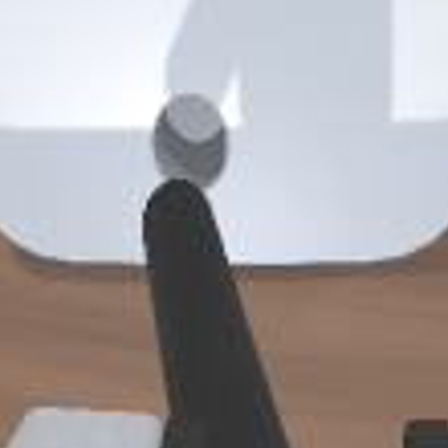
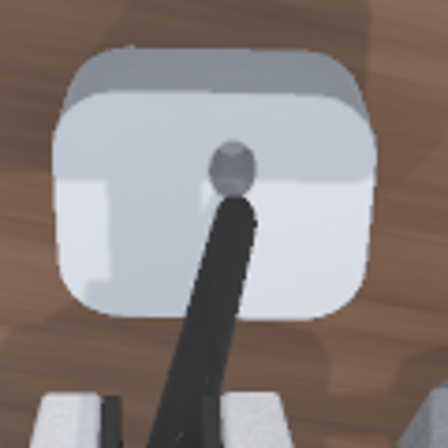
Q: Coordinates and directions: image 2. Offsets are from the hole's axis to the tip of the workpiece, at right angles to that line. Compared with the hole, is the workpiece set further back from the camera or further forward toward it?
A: Further forward
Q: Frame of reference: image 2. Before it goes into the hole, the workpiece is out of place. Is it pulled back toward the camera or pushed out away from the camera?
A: Pulled back
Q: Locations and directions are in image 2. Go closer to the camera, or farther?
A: Farther.
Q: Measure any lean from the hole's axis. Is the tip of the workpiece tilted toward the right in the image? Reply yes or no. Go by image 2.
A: yes
